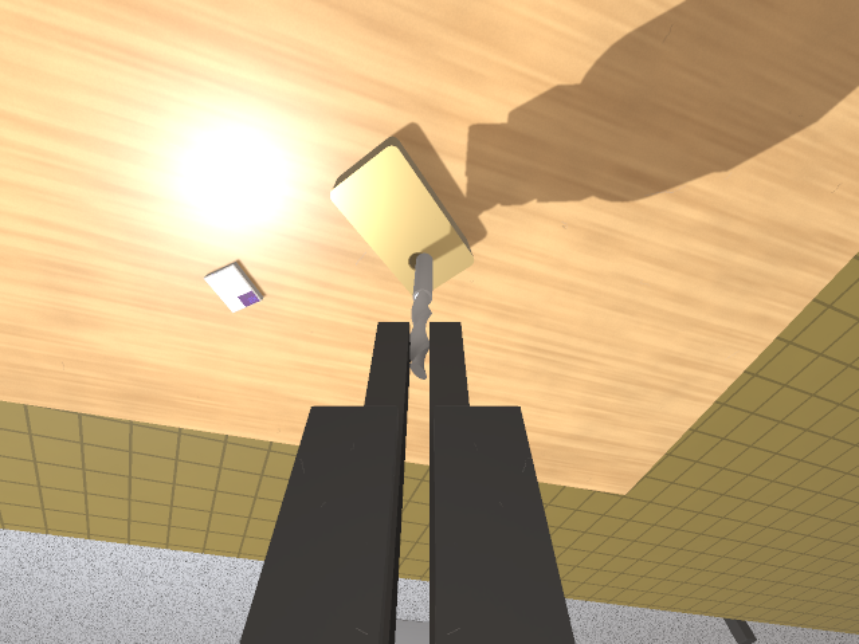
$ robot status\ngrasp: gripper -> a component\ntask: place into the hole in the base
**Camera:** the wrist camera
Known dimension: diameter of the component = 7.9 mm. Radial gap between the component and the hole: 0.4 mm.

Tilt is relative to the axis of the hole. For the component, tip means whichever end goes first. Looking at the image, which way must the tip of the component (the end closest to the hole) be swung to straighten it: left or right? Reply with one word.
left
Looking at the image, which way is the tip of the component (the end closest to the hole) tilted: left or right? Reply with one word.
right
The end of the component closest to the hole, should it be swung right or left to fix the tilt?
It should be swung left.
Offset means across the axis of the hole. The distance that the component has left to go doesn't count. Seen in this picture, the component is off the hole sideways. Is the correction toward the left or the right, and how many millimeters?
Toward the left, 3 mm
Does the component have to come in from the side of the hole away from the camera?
No
